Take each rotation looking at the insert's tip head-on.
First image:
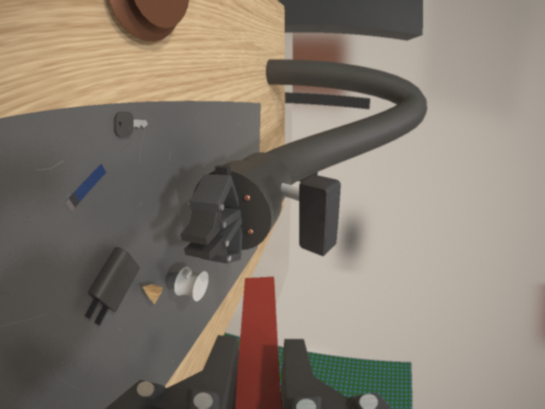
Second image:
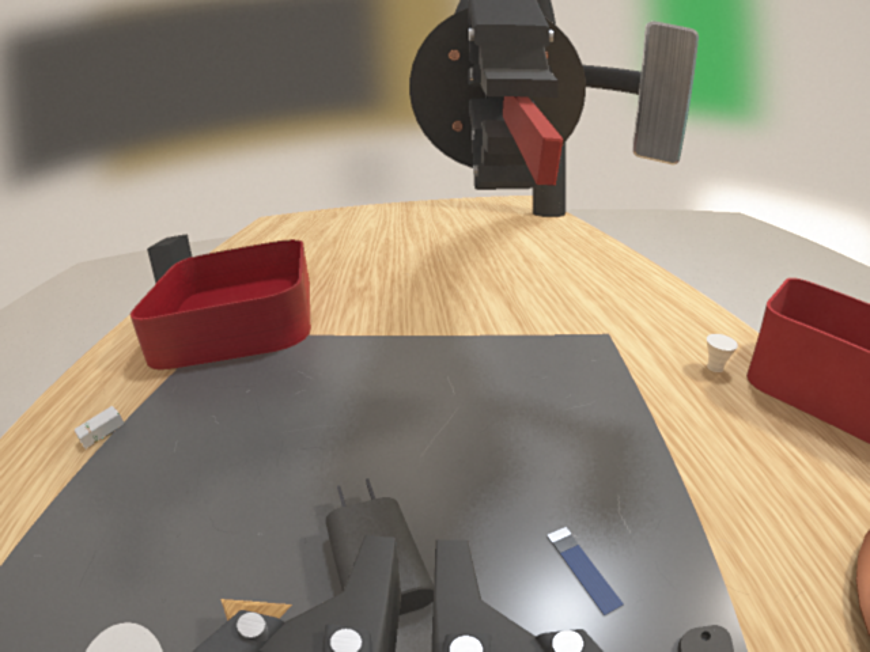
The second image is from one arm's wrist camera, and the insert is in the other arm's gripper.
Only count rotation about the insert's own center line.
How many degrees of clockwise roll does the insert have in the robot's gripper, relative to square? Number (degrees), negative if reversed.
4.2
